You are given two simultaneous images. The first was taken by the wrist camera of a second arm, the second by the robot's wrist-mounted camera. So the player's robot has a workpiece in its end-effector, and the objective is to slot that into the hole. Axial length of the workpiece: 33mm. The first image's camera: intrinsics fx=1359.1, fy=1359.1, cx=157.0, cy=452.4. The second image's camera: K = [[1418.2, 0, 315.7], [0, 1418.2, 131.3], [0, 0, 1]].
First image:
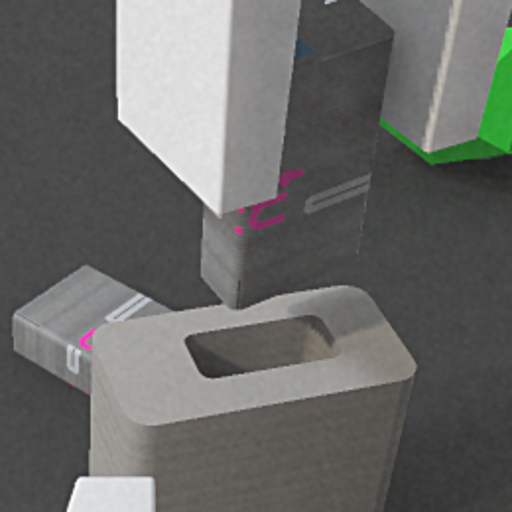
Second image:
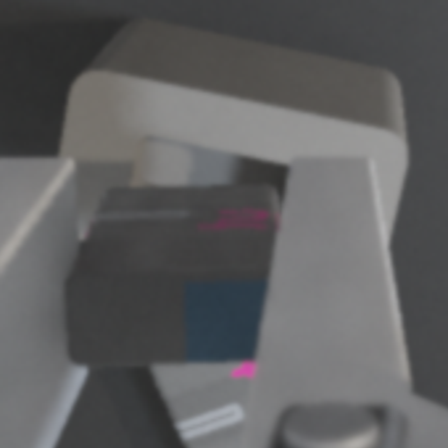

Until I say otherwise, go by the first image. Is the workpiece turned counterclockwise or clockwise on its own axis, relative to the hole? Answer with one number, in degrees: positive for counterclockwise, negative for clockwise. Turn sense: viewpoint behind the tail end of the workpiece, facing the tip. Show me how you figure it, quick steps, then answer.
Across its tip, its midline runs from (214, 294) to (341, 243)
Matched to the hole, that would run from (207, 283) to (348, 253)
So it's rolled about 13° counterclockwise
Answer: 13
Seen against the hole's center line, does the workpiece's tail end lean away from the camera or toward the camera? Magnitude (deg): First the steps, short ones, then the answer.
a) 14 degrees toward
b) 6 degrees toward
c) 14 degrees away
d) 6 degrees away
If it were straight, the workpiece would be seen about 54° from end-on
It's seen about 48° from end-on
Its tail end leans 54 - 48 = 6° toward the camera, so its tip points away from the camera
Answer: b
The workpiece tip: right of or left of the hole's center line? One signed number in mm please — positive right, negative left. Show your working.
Tip at (278, 268), hole at (262, 345)
Gap along the axis ≈ 11.7 mm
Pushed straight in, it lands at (269, 340)
Its miss has a component of 5.8 px right
Scale that way ≈ 7.63 px/mm
Offset = 5.8 / 7.63 = 0.8 mm
Answer: 0.8
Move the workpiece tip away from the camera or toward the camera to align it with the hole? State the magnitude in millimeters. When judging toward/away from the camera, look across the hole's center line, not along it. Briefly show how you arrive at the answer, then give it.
The first image: tip at (278, 268), hole at (262, 345)
The second image: tip at (190, 223), hole at (213, 187)
Let g be the gap along the axis, d the offset away from the first image's camera, and s the offset to the right in the first image
s ≈ 0.8 mm
In the first image it looks 9.9 mm out along the axis: 0.78 g + 0.63 d = 9.9
In the second image it looks 4.5 mm out along the axis: 0.31 g + 0.9 d - 0.3 s = 4.5
Solving: g = 11.7 mm, d = 1.2 mm
Answer: toward, 1.2 mm
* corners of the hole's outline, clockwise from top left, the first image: (180, 336), (318, 313), (345, 355), (203, 380)
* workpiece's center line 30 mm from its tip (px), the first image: (301, 63)
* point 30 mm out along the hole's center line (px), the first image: (288, 145)
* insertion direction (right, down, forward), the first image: [-0.05, 0.72, 0.69]
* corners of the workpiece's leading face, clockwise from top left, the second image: (100, 187), (277, 182), (278, 259), (103, 264)
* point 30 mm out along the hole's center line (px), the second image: (181, 279)
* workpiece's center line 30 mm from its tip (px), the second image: (179, 305)
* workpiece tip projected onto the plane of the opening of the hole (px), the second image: (202, 191)
